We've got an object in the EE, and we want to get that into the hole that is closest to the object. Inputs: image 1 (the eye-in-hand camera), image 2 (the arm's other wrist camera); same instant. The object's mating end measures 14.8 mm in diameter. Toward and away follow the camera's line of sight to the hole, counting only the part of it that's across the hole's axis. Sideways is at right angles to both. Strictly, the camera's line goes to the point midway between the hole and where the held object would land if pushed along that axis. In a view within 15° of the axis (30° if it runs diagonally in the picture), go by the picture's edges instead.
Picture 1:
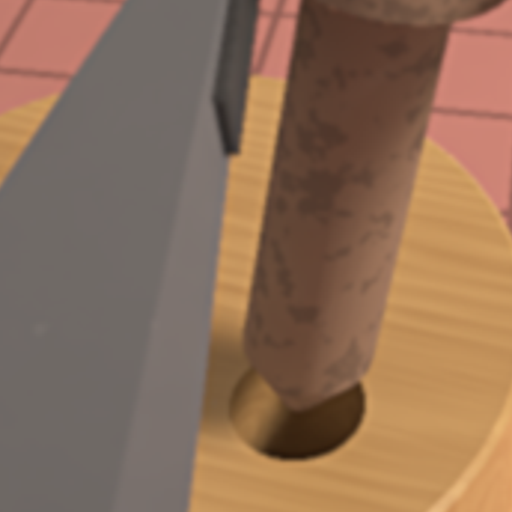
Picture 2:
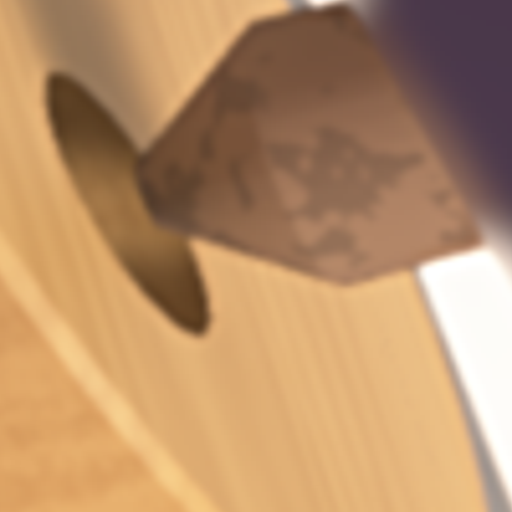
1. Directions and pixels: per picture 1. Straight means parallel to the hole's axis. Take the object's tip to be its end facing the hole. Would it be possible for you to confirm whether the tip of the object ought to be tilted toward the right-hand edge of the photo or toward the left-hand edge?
It ought to be tilted toward the right-hand edge.
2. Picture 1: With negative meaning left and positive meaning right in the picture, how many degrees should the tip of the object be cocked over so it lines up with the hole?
9.6°
